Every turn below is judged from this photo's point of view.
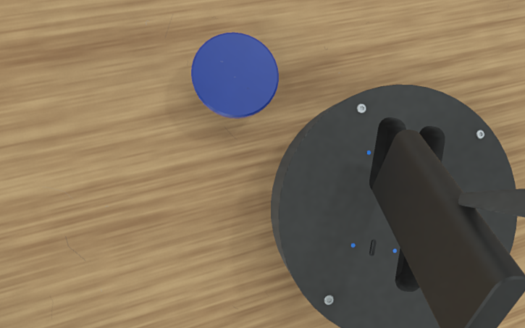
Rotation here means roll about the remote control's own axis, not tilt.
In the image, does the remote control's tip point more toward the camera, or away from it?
away

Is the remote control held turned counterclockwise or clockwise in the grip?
counterclockwise
